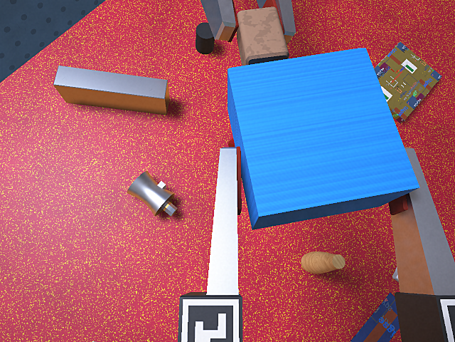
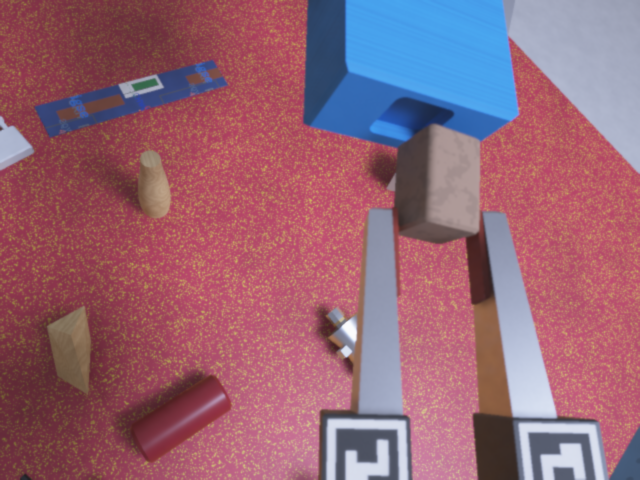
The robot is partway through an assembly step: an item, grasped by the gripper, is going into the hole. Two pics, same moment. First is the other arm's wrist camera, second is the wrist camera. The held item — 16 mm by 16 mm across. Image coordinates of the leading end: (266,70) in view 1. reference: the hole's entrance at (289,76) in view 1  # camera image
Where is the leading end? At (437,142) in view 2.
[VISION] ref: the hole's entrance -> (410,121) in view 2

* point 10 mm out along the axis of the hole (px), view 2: (412,156)
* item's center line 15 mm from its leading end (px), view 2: (435,196)
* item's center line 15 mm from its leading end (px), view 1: (259,41)
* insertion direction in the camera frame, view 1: [0.18, 0.93, -0.32]

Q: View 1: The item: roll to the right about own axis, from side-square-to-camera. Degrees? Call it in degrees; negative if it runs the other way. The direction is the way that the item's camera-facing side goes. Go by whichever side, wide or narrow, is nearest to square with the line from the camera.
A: 13

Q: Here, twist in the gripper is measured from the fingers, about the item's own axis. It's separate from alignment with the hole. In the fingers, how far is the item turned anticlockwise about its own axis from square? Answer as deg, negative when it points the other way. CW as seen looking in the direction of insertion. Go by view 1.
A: -22
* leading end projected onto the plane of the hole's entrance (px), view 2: (436,129)
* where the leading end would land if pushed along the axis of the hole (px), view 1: (268,79)
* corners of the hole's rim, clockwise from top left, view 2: (400,94), (458,112), (419,144), (366,130)
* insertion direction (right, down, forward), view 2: [0.02, -0.95, 0.32]
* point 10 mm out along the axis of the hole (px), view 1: (283,54)

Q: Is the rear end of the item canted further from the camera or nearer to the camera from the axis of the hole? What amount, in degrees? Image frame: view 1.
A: further, 6 degrees

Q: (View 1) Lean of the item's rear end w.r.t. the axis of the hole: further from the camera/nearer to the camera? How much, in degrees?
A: further, 6 degrees
